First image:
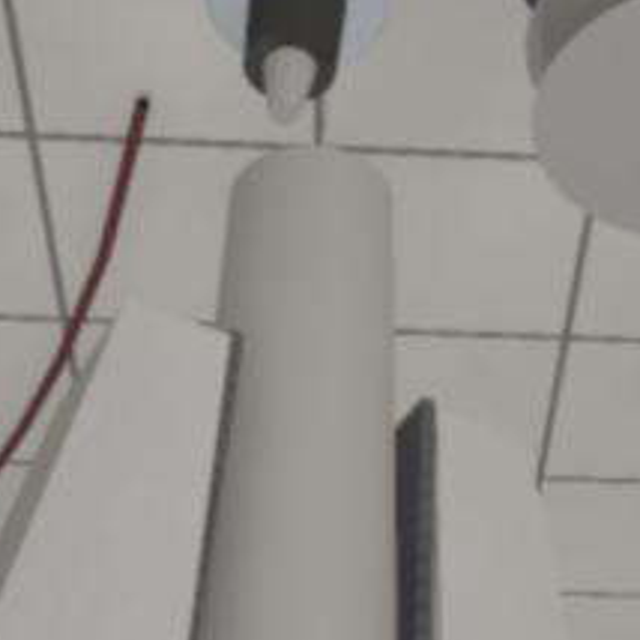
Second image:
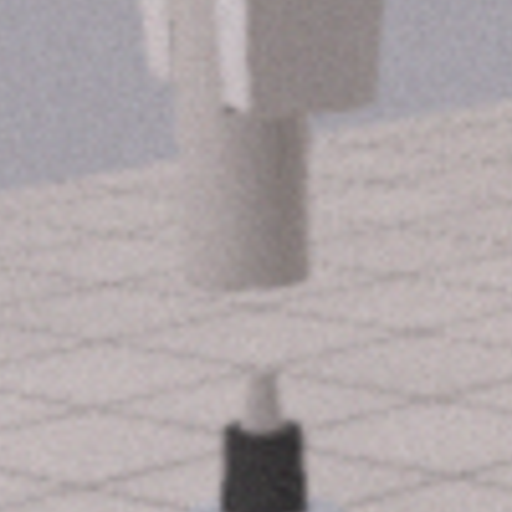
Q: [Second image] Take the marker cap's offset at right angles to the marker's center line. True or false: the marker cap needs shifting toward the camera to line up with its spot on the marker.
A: True

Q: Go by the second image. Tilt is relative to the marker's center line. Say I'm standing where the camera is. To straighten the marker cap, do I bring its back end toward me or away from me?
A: Toward

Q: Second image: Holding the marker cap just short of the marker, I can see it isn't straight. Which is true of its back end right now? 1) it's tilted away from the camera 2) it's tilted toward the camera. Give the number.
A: 1

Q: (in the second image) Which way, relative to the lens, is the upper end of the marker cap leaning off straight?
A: Away from the lens

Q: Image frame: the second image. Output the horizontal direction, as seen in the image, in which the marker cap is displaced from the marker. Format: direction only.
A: left
